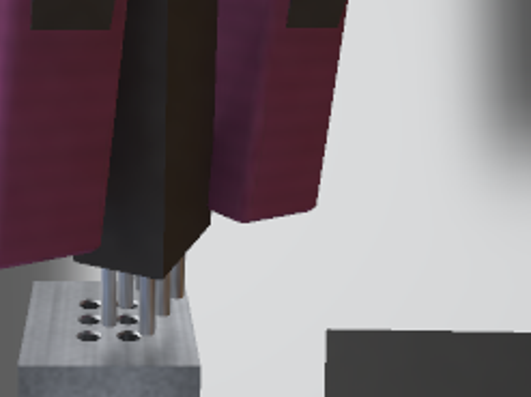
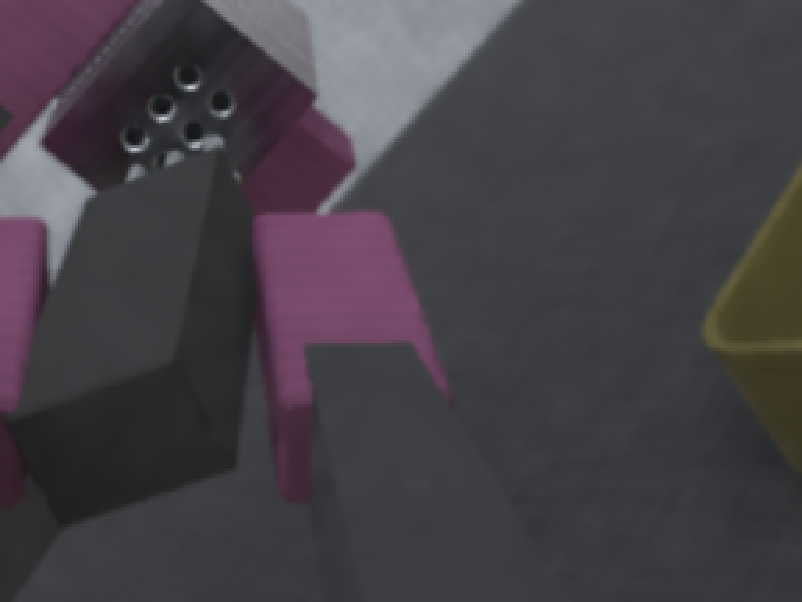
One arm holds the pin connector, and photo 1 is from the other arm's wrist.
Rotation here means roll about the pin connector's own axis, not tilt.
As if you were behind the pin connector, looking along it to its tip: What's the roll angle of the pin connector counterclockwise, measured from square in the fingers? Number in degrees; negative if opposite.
26
